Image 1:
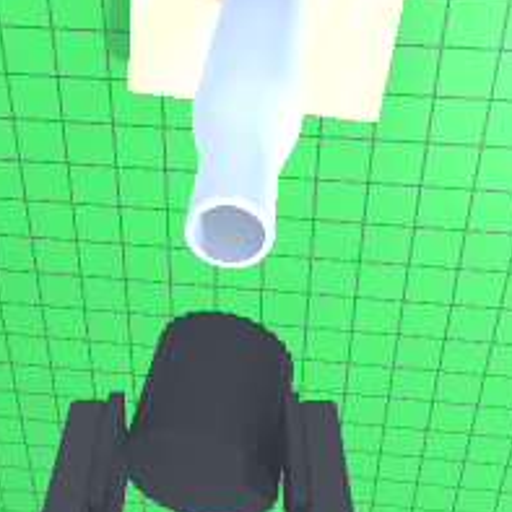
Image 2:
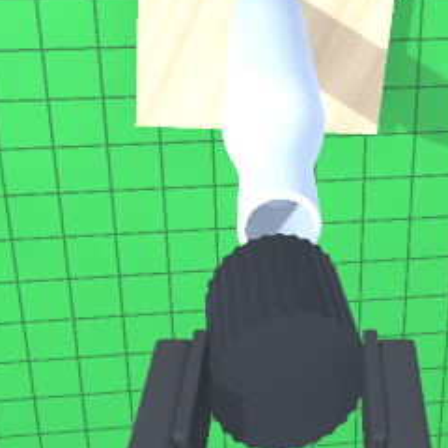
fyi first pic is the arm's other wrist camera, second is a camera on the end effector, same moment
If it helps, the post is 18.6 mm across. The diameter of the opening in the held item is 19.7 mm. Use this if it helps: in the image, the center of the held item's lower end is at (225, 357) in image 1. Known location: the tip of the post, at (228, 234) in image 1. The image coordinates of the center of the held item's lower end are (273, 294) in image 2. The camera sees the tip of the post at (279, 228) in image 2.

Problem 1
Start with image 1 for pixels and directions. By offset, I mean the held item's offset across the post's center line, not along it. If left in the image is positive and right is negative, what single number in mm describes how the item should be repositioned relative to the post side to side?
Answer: +2.6 mm
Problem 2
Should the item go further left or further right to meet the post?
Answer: left
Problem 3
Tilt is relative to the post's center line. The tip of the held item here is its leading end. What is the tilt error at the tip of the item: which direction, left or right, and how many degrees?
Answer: Right, 5.2°
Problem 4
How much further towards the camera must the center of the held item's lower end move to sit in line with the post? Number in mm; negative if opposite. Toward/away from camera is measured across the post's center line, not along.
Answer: 5.0
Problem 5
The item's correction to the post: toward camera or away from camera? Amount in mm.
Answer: Toward camera, 5.0 mm.
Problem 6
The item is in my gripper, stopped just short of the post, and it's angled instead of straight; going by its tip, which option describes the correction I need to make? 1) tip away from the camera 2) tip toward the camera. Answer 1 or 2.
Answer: 1
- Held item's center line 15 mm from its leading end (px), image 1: (205, 443)
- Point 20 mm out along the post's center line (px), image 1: (217, 311)
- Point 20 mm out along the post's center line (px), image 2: (283, 296)
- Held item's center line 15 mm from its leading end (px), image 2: (285, 357)
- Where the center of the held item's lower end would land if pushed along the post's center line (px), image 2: (269, 208)
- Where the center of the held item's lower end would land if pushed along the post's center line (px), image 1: (238, 255)
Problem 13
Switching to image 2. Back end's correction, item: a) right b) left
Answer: b
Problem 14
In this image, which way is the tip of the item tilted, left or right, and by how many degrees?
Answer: Left, 5.8 degrees
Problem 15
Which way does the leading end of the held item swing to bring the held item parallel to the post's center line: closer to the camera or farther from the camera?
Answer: Closer
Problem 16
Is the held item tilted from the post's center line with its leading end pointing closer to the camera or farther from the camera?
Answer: Farther
